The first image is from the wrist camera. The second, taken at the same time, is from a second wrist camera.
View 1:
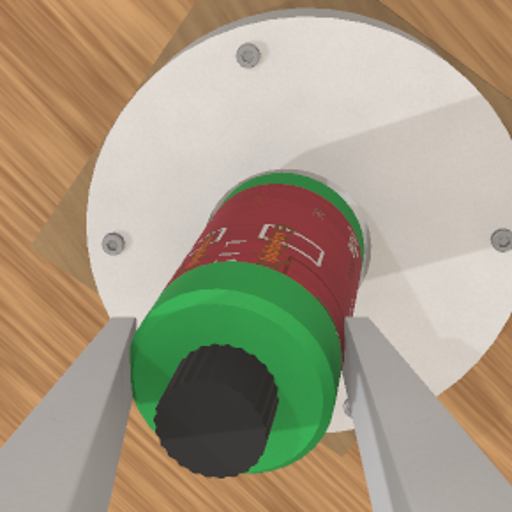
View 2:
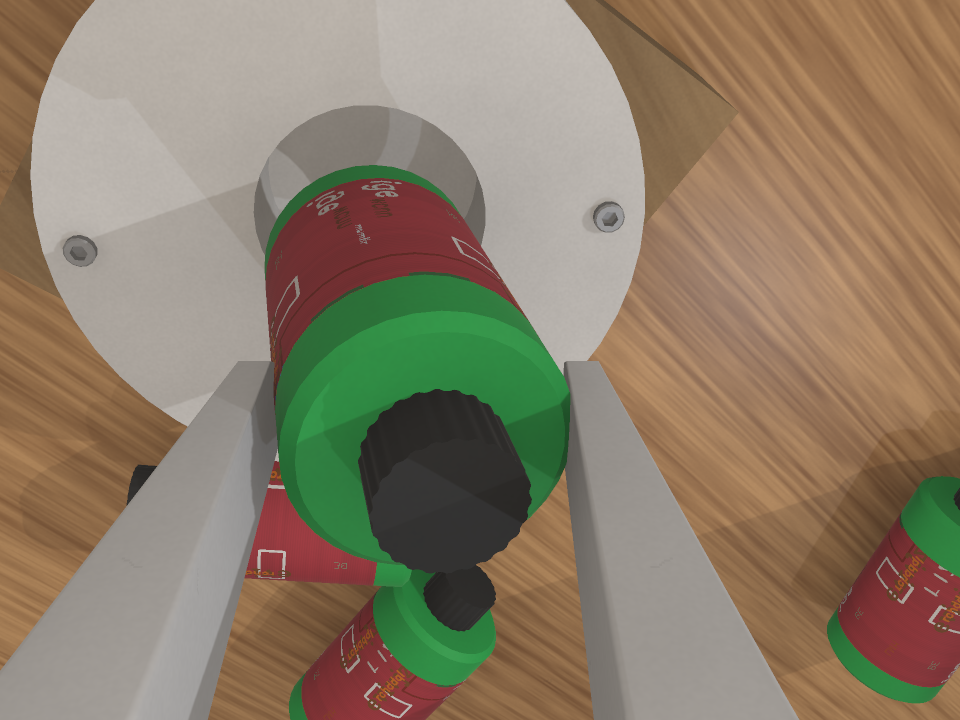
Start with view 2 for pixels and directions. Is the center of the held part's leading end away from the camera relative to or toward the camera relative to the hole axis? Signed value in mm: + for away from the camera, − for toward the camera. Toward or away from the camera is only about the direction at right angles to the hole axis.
6
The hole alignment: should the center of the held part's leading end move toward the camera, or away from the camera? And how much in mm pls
toward, 6 mm
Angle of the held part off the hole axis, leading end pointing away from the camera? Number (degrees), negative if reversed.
4
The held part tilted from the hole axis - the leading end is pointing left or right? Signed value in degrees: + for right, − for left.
-8
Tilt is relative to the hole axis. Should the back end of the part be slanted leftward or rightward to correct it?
It should be slanted leftward.
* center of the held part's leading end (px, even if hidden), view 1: [288, 242]
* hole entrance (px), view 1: [286, 249]
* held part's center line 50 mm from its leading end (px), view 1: [247, 338]
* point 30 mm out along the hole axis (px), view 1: [284, 295]
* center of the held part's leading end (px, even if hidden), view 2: [369, 263]
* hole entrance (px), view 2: [371, 219]
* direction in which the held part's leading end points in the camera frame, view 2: [-0.22, -0.46, 0.86]
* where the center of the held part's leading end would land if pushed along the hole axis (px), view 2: [370, 244]
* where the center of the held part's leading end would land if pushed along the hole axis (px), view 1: [288, 231]
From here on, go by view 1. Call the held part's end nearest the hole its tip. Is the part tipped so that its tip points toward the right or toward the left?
Its tip points toward the right.
